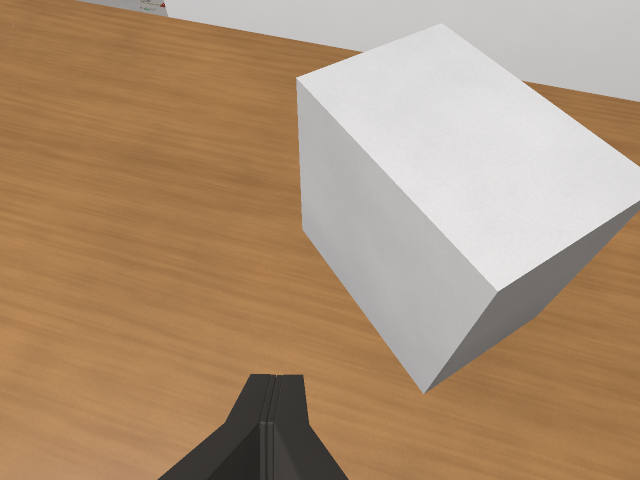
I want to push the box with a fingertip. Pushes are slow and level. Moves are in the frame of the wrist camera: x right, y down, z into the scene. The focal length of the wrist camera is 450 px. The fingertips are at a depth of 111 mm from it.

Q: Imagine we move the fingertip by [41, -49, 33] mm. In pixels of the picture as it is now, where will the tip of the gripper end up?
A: [413, 220]

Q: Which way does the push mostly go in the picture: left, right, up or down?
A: up

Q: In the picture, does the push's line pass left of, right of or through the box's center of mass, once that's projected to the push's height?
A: Through it

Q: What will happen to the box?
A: It slides along with almost no turn.
